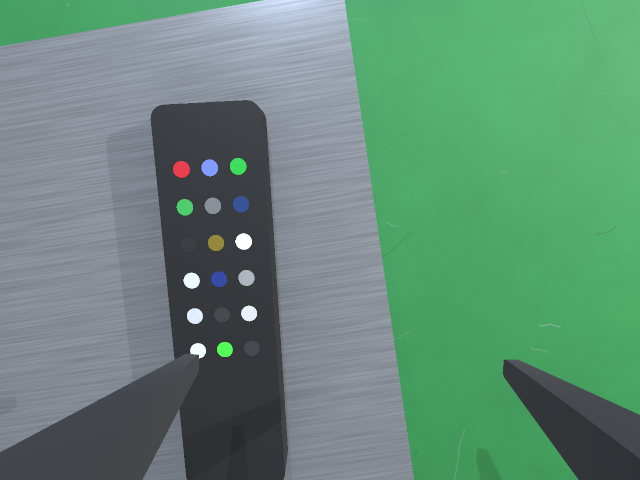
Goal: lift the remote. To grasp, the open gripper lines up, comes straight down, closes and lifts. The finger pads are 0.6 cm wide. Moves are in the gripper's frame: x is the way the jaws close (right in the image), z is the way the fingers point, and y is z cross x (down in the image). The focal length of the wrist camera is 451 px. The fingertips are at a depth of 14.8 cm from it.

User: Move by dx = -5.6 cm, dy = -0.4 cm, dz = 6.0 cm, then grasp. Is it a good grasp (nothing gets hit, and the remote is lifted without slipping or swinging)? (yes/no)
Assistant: yes

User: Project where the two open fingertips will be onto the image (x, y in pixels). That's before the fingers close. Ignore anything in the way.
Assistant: (113, 299) and (330, 303)
